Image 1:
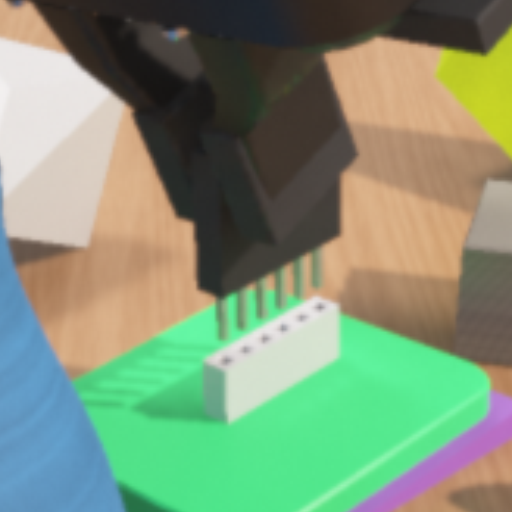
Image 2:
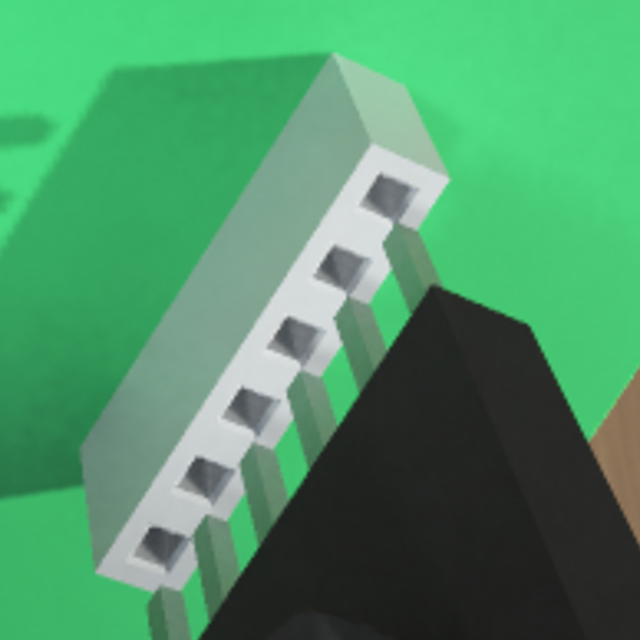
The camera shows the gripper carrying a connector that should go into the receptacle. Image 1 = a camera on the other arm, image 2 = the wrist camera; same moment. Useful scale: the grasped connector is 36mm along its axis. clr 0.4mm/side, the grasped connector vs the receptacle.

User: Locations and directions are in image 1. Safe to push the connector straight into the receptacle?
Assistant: Yes. It's lined up and straight, so slide it straight in.
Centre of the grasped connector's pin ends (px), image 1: (271, 312)
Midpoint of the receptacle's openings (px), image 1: (272, 332)
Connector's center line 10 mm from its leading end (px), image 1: (270, 262)
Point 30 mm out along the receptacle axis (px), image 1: (269, 178)
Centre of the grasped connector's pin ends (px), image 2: (280, 421)
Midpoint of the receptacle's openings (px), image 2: (270, 377)
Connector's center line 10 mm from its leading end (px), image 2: (316, 551)
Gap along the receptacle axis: 3.9 mm
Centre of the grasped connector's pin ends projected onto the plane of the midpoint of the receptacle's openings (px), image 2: (268, 376)
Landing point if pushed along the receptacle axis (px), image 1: (271, 332)
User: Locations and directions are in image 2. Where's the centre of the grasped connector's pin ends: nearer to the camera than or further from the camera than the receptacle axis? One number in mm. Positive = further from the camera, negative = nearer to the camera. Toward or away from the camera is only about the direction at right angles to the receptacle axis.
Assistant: -0.1
